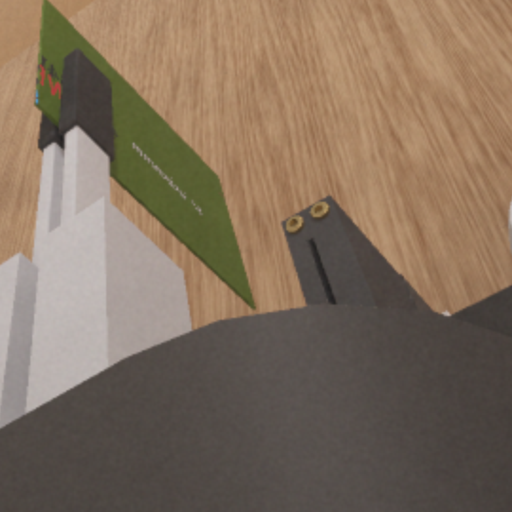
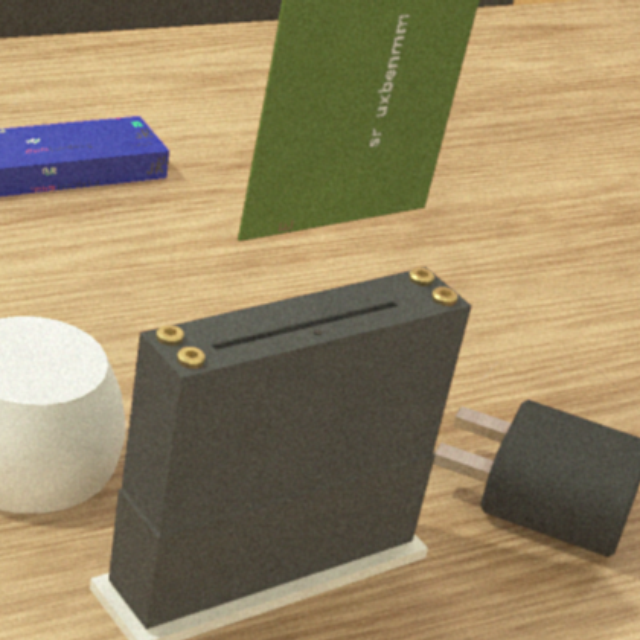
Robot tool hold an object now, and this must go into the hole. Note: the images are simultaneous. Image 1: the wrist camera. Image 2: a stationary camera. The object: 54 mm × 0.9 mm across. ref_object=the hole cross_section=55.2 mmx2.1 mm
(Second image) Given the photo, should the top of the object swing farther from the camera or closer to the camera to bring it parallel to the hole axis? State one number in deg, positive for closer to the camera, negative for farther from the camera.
1.9
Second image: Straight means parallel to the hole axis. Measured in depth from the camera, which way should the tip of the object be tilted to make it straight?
Away from the camera
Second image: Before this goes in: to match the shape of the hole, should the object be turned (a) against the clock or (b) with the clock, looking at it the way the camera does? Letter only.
b
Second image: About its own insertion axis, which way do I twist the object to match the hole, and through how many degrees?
Clockwise, through 1.5 degrees.
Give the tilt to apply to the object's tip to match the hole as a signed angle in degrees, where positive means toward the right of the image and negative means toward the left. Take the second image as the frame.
+1.6°
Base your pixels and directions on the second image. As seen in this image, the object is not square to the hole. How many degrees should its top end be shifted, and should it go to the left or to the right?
1.6 degrees, to the left
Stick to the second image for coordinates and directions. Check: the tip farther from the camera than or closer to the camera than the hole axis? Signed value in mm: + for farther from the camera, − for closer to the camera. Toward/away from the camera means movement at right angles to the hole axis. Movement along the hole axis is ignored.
-11.6
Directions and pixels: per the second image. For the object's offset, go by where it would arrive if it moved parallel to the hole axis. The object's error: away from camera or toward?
Toward the camera.
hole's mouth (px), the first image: [332, 304]
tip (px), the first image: [234, 236]
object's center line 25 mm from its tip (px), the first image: [184, 186]
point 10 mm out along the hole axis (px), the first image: [314, 285]
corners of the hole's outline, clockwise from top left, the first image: [307, 241], [312, 238], [364, 383], [357, 386]
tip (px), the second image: [334, 224]
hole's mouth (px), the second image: [308, 324]
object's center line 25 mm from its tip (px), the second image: [357, 124]
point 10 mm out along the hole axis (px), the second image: [314, 290]
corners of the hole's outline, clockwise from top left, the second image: [212, 344], [393, 301], [398, 305], [216, 349]
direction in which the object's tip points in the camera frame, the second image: [-0.17, 0.80, 0.58]
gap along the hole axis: 35.4 mm
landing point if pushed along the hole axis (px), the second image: [309, 350]
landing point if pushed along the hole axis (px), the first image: [299, 302]
